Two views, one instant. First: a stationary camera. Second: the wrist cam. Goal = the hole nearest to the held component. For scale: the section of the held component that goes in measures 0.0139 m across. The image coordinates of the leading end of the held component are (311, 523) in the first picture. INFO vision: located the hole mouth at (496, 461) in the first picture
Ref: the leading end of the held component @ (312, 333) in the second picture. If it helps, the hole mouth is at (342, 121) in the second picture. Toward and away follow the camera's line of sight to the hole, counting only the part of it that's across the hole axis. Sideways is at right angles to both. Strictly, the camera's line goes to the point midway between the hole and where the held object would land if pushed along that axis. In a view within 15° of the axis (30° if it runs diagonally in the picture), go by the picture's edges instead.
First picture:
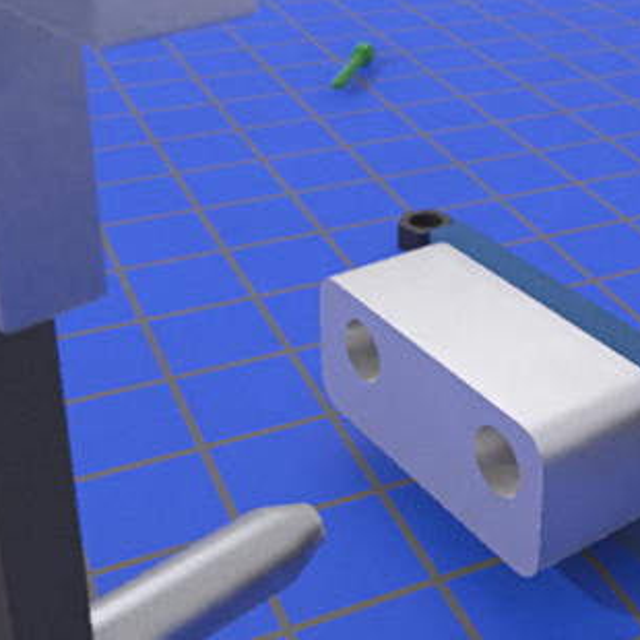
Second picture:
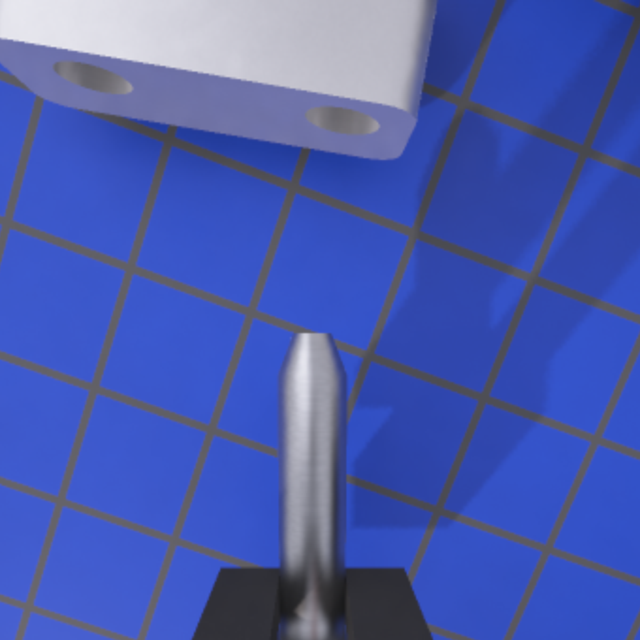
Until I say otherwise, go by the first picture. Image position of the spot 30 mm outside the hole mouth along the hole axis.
(363, 523)
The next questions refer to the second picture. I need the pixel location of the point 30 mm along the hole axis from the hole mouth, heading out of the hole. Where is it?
(317, 279)
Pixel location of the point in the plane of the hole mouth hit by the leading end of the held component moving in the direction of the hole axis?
(347, 111)
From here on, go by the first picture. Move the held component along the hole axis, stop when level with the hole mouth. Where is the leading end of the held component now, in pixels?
(499, 438)
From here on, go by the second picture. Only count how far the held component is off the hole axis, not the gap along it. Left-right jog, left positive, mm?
0.7 mm
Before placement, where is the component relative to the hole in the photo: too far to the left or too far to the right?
It's too far to the right.
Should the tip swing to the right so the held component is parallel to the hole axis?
Yes
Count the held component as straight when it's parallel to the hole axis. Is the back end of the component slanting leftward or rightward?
It slants rightward.
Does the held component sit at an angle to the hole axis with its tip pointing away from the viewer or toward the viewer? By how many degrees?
0°
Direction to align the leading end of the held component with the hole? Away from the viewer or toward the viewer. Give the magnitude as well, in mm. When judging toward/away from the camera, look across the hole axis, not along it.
5.7 mm away
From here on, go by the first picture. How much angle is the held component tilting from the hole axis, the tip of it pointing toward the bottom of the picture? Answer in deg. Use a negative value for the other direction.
-6
